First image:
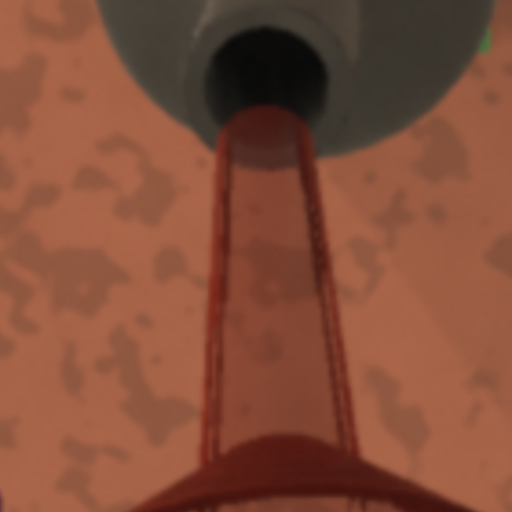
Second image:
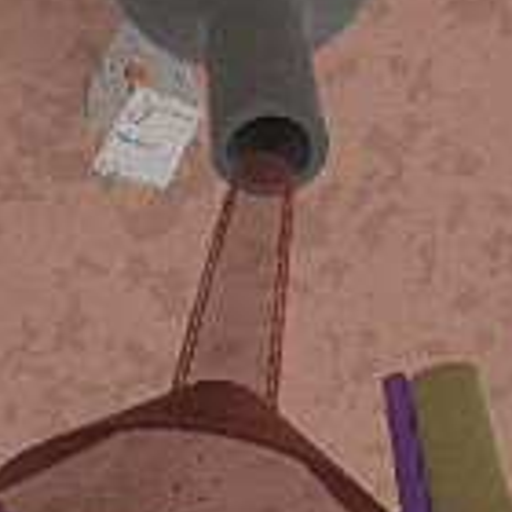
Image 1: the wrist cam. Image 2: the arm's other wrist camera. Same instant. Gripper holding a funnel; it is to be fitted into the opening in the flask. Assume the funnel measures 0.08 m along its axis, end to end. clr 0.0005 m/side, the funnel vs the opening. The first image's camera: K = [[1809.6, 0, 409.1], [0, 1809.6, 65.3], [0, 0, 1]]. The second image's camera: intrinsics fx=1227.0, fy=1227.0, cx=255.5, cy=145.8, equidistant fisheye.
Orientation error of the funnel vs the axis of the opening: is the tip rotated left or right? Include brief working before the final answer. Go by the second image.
Tip at (262, 180)
50 mm back along its center line: (216, 441)
If it were straight, that would be at (299, 494)
The difference has a component of 74.7 px left
At about 10.87 px/mm, that's 74.7 / 10.87 = 6.9 mm
Its back end leans asin(6.9 / 50) = 8° that way, so its tip points right
So: right

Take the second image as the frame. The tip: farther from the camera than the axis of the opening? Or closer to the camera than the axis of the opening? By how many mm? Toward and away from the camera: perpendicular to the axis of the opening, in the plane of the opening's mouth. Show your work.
The second image: tip at (262, 180), opening at (270, 151)
The first image: tip at (265, 149), opening at (266, 88)
Let g be the gap along the axis, d the offset away from the second image's camera, and s the offset to the right in the second image
s ≈ -1.4 mm
In the second image it looks 3.5 mm out along the axis: 0.58 g + 0.82 d + 0.01 s = 3.5
In the first image it looks 5.2 mm out along the axis: 0.25 g - 0.96 d - 0.12 s = 5.2
Solving: g = 9.8 mm, d = -2.7 mm
So: 2.7 mm closer

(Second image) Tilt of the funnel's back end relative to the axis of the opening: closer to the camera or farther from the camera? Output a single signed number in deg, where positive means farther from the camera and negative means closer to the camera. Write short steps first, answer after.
If it were straight, the funnel would be seen about 37° from end-on
It's seen about 29° from end-on
Its back end leans 37 - 29 = 8° closer to the camera, so its tip points farther from the camera
So: -8
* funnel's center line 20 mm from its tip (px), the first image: (271, 271)
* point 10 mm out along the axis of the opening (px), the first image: (260, 117)
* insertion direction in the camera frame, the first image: [-0.02, -0.23, 0.97]
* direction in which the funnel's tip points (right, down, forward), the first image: [-0.09, -0.41, 0.91]
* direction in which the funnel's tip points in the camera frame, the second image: [0.09, -0.45, 0.89]
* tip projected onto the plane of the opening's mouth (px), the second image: (257, 136)
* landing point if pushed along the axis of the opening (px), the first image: (271, 119)

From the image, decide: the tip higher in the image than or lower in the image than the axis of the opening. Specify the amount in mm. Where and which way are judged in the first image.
2.9 mm lower

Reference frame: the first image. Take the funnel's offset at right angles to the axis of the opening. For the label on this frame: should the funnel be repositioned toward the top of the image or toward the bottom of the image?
Top

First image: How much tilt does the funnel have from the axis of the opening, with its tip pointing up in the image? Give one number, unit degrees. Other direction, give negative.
11

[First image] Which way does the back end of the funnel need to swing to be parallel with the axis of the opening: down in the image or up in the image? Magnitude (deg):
11° up
